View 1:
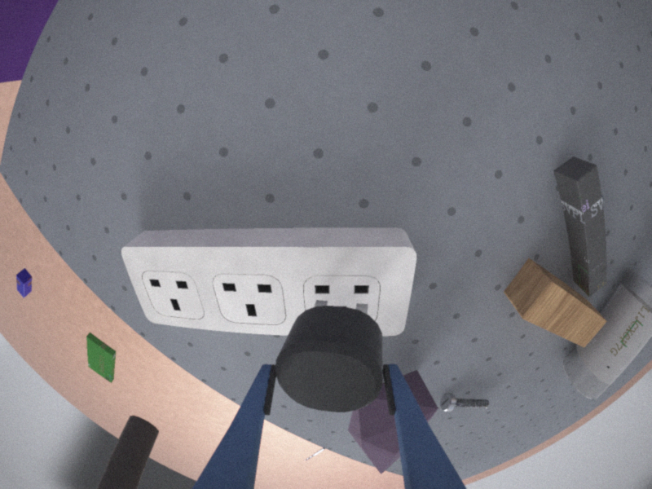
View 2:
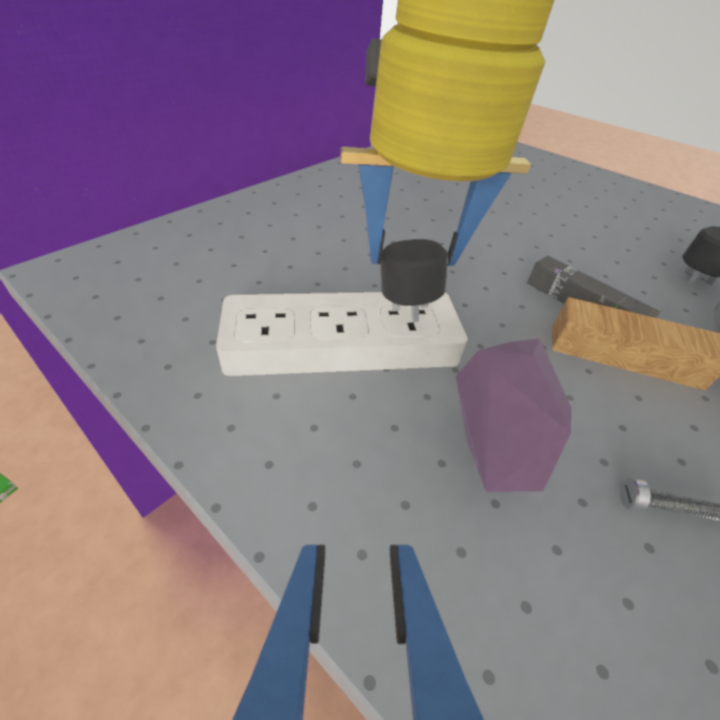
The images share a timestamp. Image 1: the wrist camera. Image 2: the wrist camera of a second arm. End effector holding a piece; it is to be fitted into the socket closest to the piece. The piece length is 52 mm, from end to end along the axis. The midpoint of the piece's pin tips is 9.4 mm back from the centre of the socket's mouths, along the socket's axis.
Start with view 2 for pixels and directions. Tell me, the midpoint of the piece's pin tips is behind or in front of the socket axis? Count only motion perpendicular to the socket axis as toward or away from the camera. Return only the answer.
in front
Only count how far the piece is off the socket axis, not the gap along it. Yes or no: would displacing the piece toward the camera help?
No
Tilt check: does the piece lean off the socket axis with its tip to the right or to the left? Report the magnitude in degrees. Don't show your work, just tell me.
right, 10°
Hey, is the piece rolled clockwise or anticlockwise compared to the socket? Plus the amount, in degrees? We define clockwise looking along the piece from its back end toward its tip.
clockwise, 1°
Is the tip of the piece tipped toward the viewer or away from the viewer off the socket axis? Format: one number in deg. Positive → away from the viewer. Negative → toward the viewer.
-6
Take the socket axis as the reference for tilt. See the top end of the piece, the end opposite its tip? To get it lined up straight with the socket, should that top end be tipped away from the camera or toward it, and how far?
Toward the camera, 6 degrees.
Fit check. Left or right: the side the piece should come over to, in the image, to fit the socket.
Left
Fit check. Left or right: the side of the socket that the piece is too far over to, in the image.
Right
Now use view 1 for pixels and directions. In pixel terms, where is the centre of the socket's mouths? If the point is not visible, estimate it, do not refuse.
[341, 302]
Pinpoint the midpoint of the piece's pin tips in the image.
[341, 319]
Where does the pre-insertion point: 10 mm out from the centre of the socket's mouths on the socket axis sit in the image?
[341, 314]
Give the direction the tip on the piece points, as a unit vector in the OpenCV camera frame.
[0.16, -0.31, 0.94]
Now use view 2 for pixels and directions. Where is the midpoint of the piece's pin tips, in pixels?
[412, 314]
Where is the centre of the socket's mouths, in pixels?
[409, 320]
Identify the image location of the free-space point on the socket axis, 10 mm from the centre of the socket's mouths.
[411, 310]
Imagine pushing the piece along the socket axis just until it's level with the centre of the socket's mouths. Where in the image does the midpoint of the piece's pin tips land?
[410, 323]
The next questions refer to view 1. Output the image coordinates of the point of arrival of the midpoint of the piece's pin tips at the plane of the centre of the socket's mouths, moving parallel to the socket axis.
[341, 308]
